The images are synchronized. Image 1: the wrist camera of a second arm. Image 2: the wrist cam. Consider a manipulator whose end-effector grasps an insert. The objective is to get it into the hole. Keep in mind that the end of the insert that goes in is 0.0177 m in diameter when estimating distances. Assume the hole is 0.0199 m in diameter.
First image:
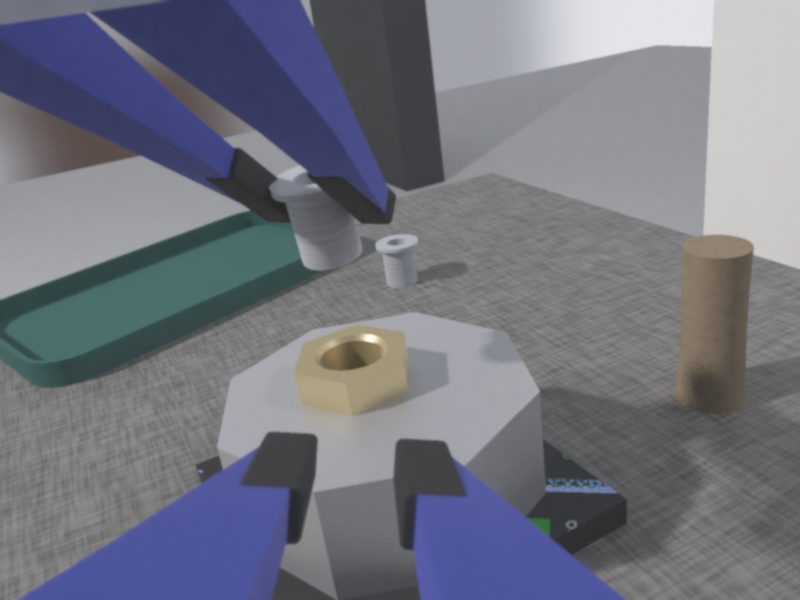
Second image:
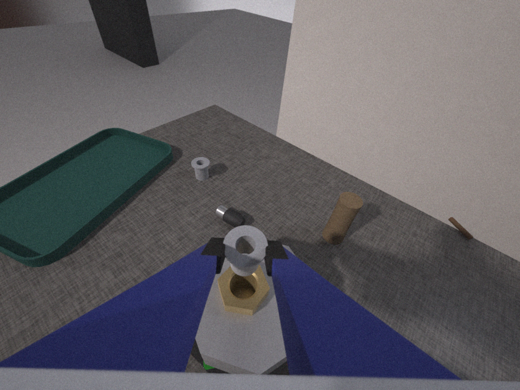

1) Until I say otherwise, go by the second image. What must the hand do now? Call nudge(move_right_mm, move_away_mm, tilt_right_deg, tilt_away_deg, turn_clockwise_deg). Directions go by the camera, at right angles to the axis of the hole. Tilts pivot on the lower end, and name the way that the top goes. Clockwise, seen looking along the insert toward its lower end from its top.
nudge(0.2, 0.3, 0, 8, 0)
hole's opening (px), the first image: (351, 351)
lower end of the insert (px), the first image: (332, 254)
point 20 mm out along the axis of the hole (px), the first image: (340, 293)
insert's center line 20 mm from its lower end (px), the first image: (315, 191)
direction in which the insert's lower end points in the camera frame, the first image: [0.18, 0.84, 0.51]
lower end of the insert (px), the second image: (244, 261)
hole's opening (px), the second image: (243, 283)
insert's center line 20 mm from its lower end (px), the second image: (245, 248)
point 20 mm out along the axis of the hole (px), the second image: (244, 270)
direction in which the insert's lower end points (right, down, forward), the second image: [-0.07, 0.60, 0.80]
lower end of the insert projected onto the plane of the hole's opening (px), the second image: (243, 284)
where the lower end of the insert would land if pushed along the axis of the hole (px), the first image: (350, 352)
